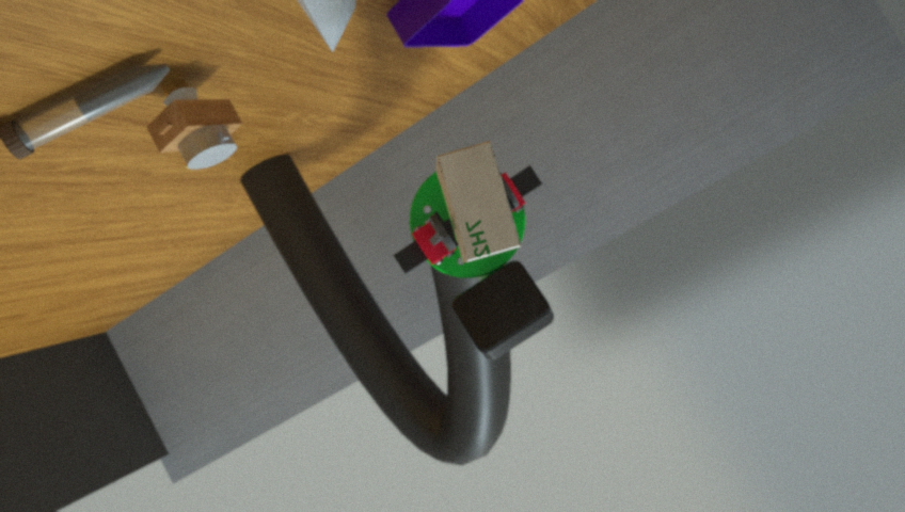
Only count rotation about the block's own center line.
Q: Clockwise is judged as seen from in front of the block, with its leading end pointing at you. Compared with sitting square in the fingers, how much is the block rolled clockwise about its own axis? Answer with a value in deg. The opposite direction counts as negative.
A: 17
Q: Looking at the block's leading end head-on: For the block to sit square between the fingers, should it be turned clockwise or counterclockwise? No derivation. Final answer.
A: Counterclockwise
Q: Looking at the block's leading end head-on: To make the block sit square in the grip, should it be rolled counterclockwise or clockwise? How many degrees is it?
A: 17° counterclockwise
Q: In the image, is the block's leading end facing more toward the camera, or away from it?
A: Toward
